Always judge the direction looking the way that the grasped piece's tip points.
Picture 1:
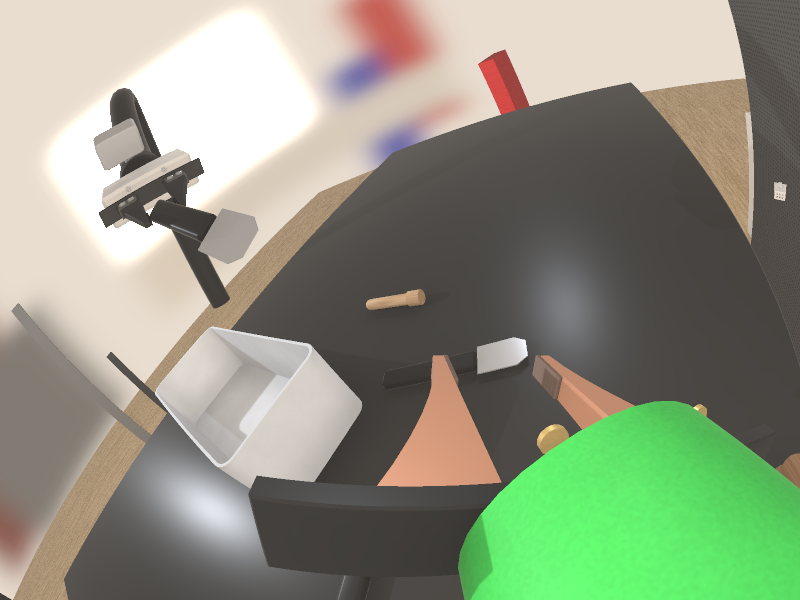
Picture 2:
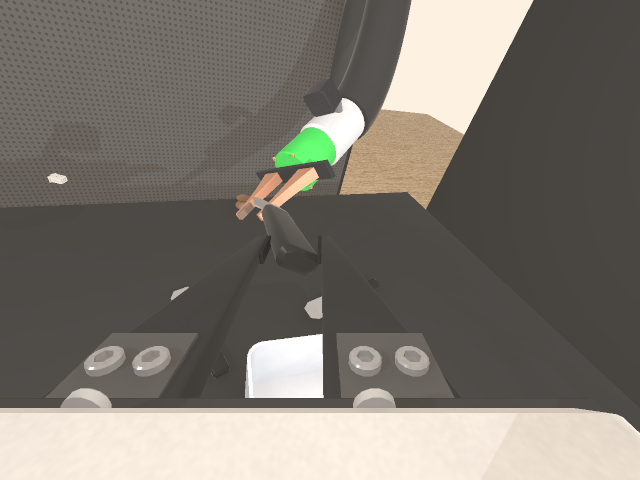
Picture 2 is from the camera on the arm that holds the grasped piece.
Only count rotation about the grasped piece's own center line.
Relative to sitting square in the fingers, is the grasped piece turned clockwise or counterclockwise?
clockwise
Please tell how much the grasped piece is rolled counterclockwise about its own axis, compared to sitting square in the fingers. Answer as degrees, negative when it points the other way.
-27.7
